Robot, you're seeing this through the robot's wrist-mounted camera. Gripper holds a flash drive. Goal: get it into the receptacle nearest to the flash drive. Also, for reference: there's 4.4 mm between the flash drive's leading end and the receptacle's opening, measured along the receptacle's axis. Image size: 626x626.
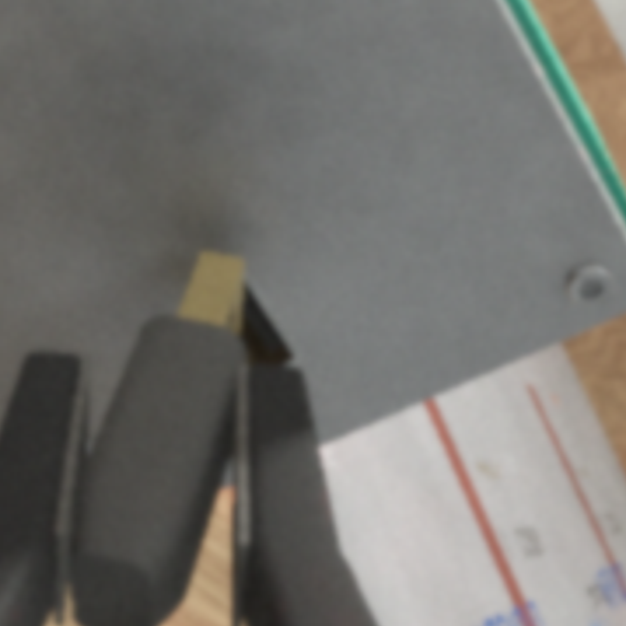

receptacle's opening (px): [247, 325]
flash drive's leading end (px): [221, 298]
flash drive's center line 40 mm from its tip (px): [111, 597]
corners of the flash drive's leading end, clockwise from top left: [201, 249], [245, 257], [239, 345], [198, 337]
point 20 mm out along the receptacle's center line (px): [250, 438]
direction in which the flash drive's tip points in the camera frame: [0.30, -0.57, 0.77]
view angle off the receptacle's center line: 33 deg
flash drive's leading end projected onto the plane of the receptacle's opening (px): [221, 276]
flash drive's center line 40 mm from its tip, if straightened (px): [221, 559]
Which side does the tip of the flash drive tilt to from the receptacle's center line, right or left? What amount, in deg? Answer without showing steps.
right, 13 deg
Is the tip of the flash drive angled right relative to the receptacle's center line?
yes
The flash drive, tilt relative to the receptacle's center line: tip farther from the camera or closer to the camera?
closer
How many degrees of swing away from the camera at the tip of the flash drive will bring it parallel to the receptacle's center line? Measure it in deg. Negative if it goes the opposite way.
8
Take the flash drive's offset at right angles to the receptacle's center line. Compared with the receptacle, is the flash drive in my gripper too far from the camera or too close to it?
It's too close to the camera.
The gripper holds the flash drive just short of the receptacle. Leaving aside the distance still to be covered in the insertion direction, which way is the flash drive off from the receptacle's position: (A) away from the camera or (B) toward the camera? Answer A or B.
B
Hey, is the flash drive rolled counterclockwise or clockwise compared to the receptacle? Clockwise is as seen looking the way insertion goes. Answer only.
clockwise
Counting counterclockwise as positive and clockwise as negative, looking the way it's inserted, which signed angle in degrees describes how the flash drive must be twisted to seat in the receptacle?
33°
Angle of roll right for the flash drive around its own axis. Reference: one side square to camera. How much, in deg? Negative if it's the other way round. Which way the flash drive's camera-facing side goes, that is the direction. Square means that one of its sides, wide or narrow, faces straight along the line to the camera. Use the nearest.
-13
